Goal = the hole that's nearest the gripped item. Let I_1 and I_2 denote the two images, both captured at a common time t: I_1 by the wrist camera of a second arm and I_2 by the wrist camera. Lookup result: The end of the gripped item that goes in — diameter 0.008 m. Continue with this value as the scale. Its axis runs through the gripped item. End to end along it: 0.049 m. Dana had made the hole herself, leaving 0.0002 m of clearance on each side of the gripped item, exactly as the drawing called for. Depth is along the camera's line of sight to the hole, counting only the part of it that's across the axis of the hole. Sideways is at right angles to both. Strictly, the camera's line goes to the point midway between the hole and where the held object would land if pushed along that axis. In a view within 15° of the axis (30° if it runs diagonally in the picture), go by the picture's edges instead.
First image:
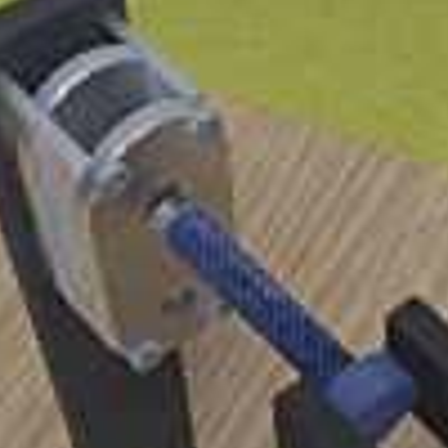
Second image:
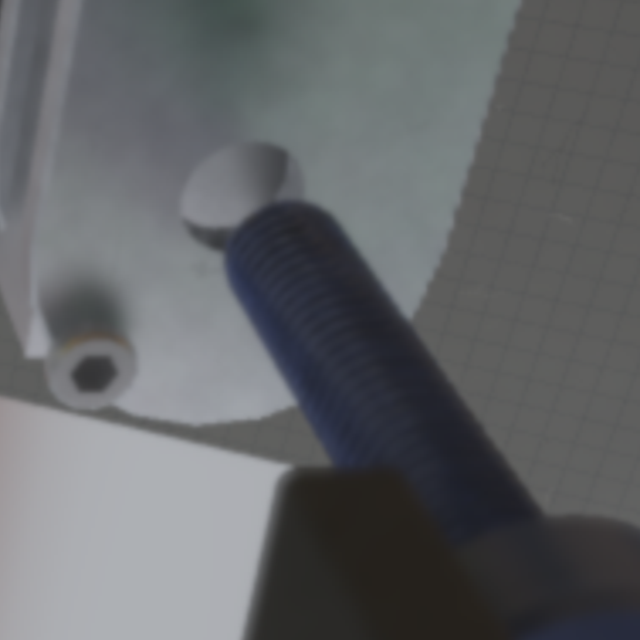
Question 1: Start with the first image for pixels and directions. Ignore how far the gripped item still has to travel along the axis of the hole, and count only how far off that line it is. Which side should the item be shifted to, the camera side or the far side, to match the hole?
The far side, 1 mm.
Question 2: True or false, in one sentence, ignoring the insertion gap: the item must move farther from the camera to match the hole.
True, it must move farther from the camera.
